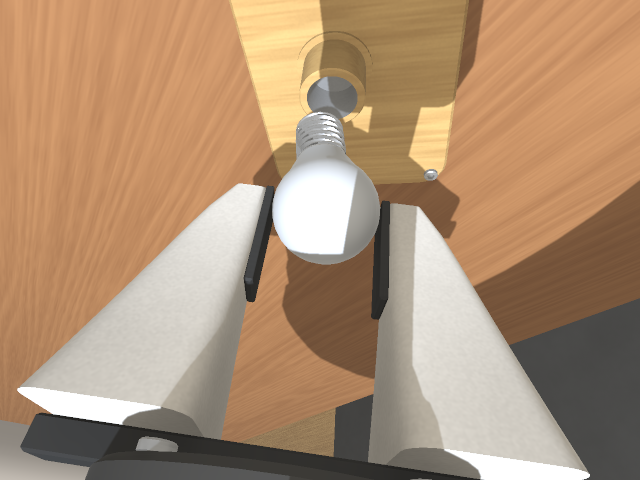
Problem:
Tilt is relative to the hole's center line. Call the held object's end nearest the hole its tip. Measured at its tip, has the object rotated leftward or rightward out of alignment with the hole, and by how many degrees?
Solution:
Leftward, 7°

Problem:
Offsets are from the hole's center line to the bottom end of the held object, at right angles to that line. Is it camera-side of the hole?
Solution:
No.

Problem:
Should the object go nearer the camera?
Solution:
Yes

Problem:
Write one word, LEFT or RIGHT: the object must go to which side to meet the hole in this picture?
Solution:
RIGHT

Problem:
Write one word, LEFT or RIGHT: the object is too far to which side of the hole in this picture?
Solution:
LEFT
